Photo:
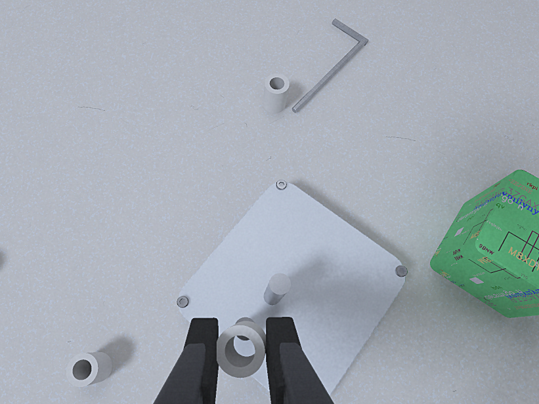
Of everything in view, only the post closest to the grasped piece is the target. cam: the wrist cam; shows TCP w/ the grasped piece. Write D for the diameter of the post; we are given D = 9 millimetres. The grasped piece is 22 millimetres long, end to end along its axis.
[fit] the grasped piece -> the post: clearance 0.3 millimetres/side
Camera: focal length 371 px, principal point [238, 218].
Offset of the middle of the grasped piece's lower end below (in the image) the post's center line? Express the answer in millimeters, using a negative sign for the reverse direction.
5
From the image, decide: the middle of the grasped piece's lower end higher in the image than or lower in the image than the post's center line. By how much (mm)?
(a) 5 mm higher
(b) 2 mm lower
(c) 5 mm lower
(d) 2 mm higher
c
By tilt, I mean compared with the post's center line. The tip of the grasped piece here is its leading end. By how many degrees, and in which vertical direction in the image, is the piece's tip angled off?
7° up
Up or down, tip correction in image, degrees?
Down 7°
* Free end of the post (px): [245, 328]
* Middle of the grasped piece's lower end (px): [246, 342]
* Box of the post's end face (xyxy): [234, 317, 256, 340]
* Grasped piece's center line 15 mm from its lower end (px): [242, 348]
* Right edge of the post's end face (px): [256, 328]
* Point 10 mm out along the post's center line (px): [245, 327]
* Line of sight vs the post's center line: 2°
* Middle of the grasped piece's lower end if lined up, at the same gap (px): [245, 327]
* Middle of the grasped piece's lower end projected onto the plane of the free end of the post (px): [246, 342]
